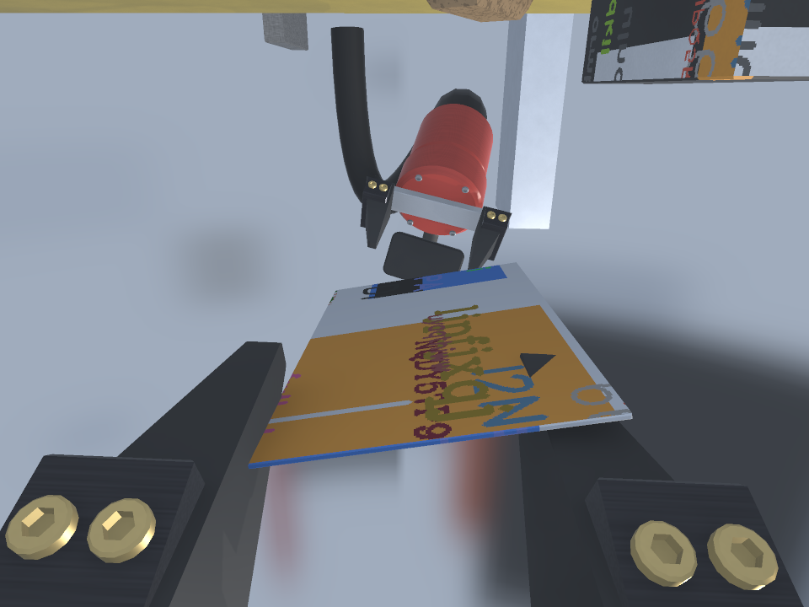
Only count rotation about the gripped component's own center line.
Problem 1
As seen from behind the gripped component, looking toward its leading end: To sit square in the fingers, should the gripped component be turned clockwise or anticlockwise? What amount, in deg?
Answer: 12° clockwise
